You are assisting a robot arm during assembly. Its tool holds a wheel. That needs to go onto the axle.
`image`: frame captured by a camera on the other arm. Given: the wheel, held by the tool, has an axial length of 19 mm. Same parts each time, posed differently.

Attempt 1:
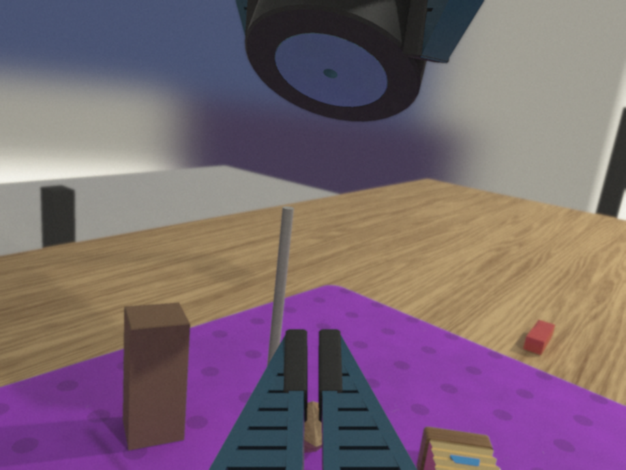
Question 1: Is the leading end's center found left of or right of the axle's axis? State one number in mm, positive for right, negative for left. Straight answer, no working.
8.2

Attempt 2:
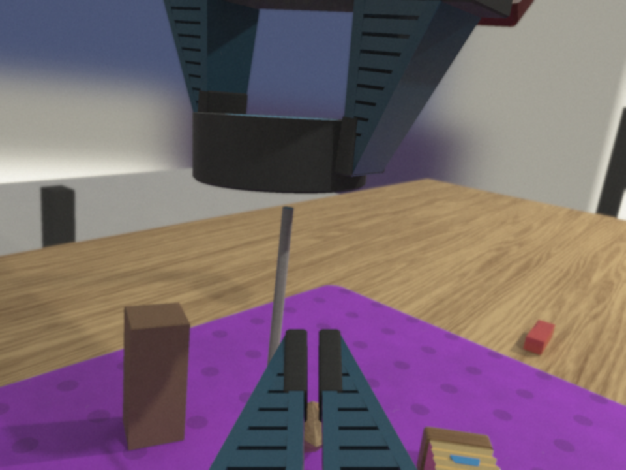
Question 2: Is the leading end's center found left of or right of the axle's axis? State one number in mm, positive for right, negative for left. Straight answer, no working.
-3.3

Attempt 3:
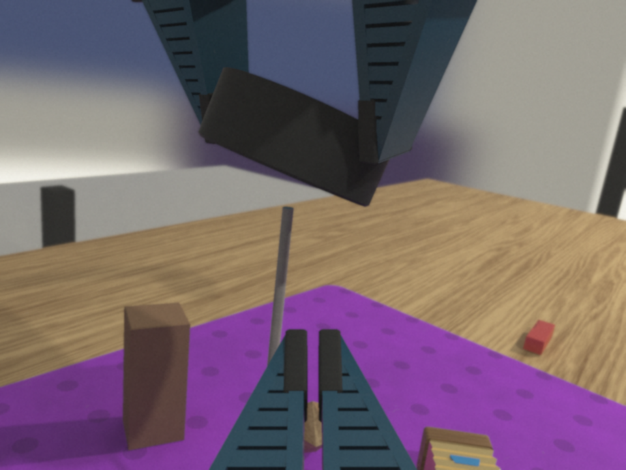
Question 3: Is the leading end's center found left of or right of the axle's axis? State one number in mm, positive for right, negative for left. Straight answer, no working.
-2.2

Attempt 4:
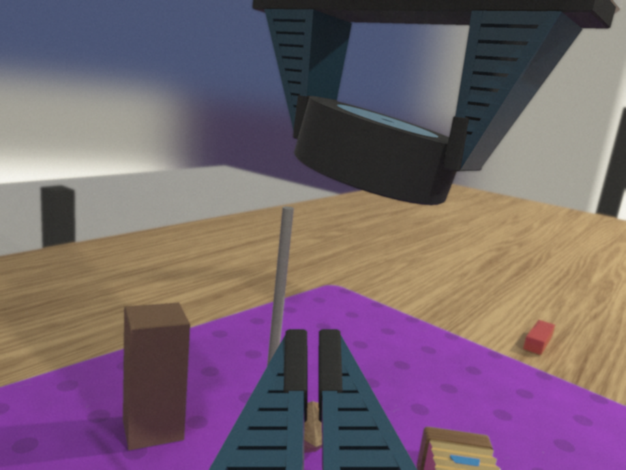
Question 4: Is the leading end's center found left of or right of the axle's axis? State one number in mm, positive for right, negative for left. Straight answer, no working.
24.3
